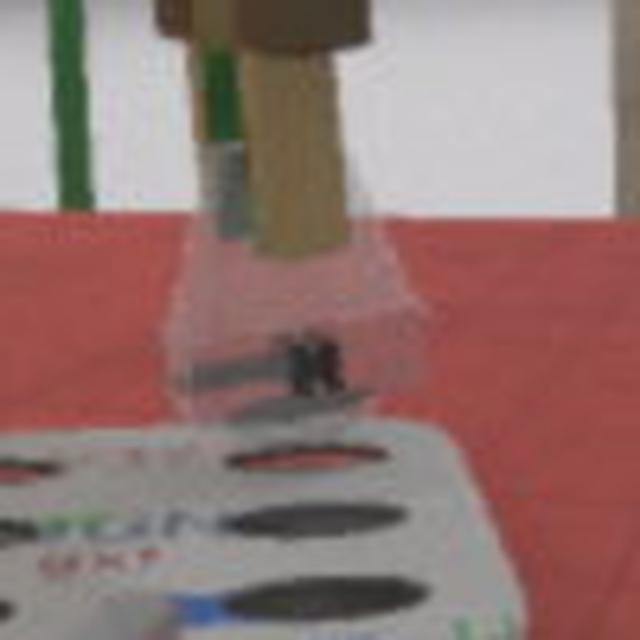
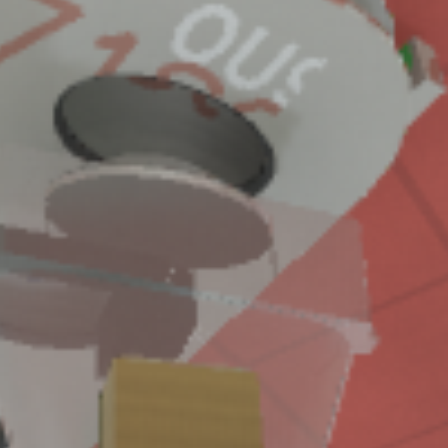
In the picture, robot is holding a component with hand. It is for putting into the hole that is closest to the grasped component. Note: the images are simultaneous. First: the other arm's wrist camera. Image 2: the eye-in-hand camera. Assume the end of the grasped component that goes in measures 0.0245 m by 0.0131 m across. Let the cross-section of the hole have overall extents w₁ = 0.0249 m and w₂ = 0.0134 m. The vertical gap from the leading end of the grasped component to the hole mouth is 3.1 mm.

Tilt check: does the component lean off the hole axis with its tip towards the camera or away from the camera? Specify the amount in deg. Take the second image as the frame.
towards, 1 degree

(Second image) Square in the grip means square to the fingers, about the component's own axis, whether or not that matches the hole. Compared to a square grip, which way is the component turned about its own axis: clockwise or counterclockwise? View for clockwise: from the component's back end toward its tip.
clockwise

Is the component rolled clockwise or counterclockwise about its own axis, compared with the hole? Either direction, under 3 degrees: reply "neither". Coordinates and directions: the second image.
counterclockwise

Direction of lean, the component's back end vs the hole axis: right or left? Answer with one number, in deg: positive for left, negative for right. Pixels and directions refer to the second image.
5

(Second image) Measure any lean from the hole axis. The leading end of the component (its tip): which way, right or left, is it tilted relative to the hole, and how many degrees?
Right, 5°

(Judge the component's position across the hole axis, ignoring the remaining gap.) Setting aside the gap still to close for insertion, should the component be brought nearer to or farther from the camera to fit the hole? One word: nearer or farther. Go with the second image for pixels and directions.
nearer

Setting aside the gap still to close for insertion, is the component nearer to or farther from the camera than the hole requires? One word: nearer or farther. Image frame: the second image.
farther
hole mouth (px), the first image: (306, 458)
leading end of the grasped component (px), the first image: (305, 443)
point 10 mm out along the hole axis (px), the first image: (302, 398)
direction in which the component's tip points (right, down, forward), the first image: [0.07, 0.98, 0.21]
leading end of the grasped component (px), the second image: (159, 177)
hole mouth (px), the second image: (167, 144)
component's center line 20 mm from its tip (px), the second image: (164, 329)
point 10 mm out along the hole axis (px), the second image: (177, 214)
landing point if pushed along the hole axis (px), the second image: (157, 156)
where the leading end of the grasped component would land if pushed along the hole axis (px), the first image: (306, 462)
